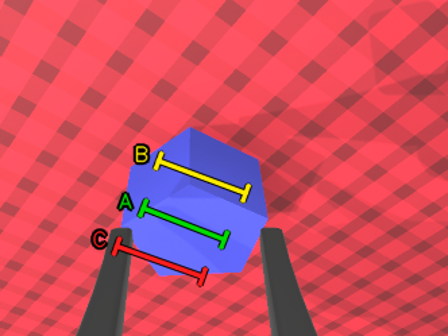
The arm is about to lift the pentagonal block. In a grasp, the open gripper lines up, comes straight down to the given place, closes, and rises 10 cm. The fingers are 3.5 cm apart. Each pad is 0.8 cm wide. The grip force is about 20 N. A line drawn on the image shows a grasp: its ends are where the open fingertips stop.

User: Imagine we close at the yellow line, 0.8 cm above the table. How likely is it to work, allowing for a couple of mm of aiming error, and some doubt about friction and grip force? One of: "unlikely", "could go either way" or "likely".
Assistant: unlikely
